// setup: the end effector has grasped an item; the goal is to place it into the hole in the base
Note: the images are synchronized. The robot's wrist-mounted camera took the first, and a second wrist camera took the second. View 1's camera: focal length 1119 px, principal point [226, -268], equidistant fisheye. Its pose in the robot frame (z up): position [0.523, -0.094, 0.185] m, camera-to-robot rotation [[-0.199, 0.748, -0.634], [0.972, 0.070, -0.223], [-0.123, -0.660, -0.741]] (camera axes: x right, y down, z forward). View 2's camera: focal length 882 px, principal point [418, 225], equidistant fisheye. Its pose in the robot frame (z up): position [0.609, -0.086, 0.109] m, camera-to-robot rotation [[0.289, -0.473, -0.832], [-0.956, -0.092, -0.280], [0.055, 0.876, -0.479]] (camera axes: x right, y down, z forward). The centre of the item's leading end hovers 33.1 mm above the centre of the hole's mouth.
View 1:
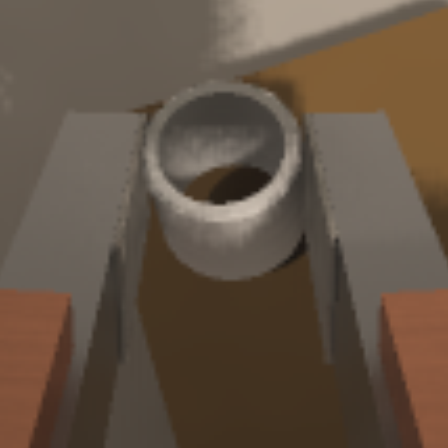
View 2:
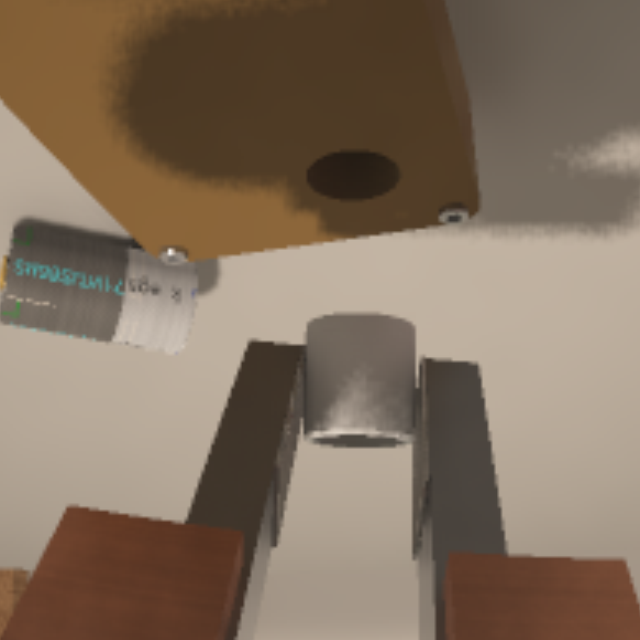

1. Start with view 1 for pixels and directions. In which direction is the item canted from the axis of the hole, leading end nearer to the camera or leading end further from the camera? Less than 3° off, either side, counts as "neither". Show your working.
If it were straight, the item would be seen about 18° from end-on
It's seen about 24° from end-on
Its back end leans 24 - 18 = 6° further from the camera, so its leading end points nearer to the camera
=> nearer
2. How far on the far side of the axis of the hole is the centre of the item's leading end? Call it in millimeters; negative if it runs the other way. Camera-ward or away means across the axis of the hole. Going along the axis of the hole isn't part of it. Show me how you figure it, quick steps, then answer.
View 1: leading end at [233, 214], hole at [261, 216]
View 2: leading end at [360, 328], hole at [353, 176]
Let g be the gap along the axis, d the offset away from view 1's camera, and s the offset to the right in view 1
s ≈ -3.2 mm
In view 1 it looks 1.2 mm out along the axis: 0.3 g + 0.95 d + 0.03 s = 1.2
In view 2 it looks 23.0 mm out along the axis: 0.85 g + 0.51 d + 0.15 s = 23.0
Solving: g = 33.1 mm, d = -9.1 mm
=> -9.1
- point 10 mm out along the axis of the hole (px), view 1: [254, 195]
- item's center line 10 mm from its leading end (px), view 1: [226, 177]
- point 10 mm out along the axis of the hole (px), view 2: [354, 225]
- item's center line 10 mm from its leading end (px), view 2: [359, 392]
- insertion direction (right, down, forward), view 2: [-0.06, -0.88, 0.48]
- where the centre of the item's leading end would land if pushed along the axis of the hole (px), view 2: [355, 146]
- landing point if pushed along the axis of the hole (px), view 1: [260, 279]
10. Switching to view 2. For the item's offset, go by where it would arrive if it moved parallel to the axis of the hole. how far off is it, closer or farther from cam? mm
closer, 9.7 mm
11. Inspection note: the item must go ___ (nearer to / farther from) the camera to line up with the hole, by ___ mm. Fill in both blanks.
Farther from, 9.7 mm
